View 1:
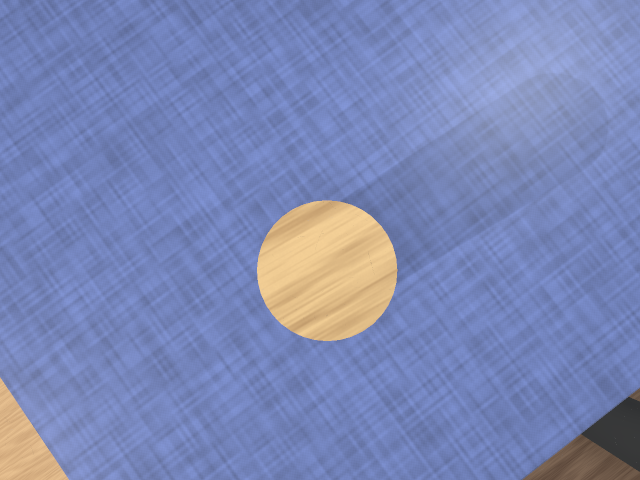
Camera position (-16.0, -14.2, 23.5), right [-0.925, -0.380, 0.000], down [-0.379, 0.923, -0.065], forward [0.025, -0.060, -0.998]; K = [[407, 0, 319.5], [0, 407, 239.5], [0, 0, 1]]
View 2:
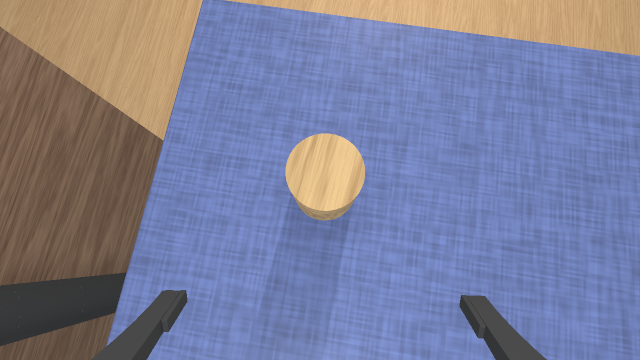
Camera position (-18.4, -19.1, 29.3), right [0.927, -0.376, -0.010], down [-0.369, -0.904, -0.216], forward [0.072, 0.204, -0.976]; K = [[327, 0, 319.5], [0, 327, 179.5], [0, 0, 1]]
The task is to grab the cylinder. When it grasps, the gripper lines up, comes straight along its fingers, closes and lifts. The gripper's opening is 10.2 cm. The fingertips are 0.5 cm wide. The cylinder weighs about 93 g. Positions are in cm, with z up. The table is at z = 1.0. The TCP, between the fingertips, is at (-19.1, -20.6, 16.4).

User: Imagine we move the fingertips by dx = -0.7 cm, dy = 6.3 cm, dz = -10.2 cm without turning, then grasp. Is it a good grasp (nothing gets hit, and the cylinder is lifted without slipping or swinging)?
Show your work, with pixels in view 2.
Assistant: Open fingertips: (209, 195) and (351, 197)
Their height above the table: 5.2 cm
Way in: a finger hits the cylinder at (353, 200).
Answer: No

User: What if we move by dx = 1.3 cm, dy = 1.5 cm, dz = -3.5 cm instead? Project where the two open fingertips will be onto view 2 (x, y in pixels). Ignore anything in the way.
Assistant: (232, 247) and (439, 250)

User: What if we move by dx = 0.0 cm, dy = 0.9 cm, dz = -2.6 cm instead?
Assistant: (204, 268) and (426, 271)

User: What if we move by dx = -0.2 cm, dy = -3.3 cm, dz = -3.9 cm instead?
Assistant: (238, 354) and (454, 359)

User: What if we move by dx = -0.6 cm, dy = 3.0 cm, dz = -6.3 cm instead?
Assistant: (207, 235) and (383, 238)
